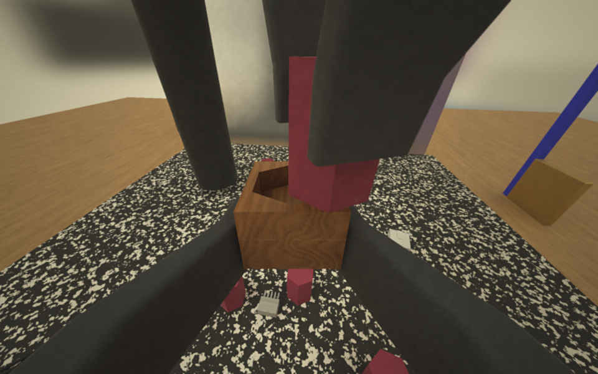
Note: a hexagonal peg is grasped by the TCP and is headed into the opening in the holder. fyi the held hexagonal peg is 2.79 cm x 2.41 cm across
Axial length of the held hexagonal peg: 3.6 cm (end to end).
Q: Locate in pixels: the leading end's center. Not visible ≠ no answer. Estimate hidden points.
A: [326, 185]
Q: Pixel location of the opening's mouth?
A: [292, 181]
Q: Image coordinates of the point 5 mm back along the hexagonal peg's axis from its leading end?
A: [328, 172]
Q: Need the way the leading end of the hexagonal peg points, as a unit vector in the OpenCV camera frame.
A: [-0.02, 0.83, 0.56]
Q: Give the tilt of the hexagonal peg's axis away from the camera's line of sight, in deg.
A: 58°
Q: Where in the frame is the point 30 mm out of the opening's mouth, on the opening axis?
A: [292, 87]
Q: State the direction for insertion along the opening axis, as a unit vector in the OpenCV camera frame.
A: [0.00, 0.86, 0.50]
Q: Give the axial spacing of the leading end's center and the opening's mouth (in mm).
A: 1.0 mm
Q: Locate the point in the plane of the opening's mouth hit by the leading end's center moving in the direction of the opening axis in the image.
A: [326, 188]
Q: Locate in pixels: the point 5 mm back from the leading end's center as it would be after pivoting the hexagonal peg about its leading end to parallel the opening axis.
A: [328, 172]
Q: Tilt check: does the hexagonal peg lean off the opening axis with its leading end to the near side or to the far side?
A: far side
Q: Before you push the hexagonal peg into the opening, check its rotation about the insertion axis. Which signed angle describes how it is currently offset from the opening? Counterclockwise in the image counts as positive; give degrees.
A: -6°
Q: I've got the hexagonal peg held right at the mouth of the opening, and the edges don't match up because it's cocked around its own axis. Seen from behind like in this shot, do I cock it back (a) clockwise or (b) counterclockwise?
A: b
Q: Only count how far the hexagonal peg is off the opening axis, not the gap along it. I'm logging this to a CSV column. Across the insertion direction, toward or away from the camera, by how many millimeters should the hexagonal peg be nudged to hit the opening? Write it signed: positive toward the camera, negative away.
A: -4.1
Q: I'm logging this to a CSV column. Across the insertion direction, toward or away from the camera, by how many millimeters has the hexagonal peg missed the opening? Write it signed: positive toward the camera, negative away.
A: 4.1
